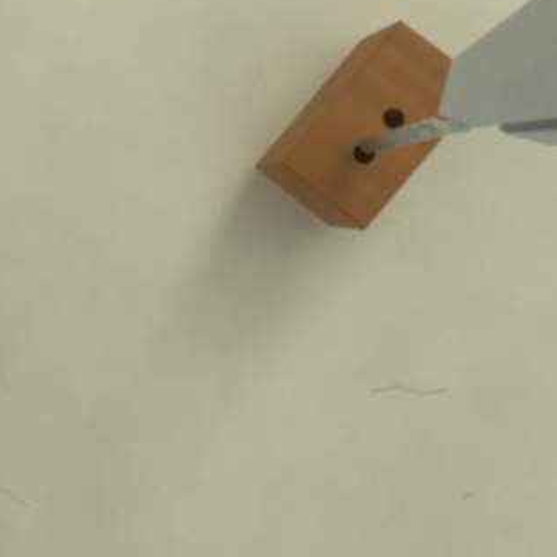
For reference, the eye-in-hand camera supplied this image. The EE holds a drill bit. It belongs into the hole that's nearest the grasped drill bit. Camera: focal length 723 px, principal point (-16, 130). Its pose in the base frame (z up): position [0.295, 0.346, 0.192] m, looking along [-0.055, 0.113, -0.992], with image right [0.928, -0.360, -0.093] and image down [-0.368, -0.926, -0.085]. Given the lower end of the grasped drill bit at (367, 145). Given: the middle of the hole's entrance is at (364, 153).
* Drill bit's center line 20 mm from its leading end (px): (410, 134)
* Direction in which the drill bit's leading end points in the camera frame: [0.18, 0.11, 0.98]
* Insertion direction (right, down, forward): [0.09, 0.09, 0.99]

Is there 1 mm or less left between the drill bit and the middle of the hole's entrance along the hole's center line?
Yes
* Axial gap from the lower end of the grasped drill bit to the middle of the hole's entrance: 0 mm
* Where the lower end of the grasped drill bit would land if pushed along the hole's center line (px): (367, 145)

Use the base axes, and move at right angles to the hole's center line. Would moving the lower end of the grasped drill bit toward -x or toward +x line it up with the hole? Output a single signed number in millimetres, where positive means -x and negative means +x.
+1

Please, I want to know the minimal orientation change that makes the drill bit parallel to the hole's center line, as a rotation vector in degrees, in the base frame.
[3, 4, 0]

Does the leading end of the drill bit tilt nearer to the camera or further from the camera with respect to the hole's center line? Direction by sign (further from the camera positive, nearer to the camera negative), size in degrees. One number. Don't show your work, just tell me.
+5

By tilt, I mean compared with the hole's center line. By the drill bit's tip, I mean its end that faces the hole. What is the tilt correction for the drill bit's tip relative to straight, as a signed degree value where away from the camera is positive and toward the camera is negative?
-5°

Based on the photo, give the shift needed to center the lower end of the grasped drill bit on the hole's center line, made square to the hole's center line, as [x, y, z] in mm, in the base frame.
[-1.1, -1.3, 0.0]

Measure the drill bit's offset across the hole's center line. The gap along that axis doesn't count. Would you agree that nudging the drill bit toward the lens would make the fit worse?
No

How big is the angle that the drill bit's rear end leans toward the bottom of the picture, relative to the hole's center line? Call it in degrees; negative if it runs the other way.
-2

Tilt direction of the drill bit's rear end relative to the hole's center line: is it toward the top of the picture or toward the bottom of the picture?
Up
